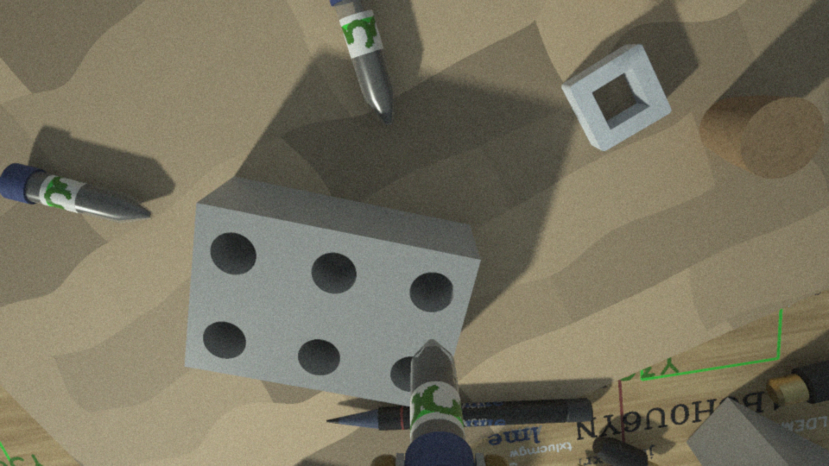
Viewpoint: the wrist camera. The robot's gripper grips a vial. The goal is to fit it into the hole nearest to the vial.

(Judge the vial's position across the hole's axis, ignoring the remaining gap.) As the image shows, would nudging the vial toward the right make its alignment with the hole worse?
No
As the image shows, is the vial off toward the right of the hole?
No
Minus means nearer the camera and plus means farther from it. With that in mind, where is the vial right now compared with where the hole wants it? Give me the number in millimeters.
-1 mm
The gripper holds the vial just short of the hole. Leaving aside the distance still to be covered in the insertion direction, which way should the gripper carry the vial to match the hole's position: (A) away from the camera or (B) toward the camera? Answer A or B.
A
